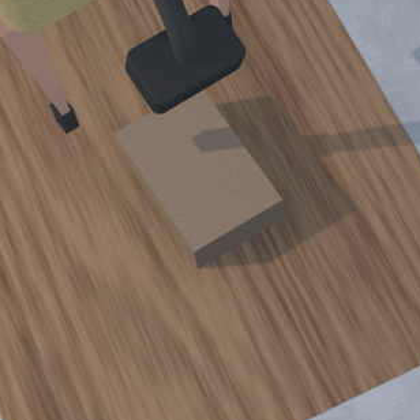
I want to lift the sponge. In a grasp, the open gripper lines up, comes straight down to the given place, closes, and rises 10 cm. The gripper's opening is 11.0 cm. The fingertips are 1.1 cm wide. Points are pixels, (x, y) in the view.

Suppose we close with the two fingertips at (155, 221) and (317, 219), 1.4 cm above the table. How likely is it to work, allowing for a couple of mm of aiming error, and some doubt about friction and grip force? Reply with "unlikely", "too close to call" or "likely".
unlikely
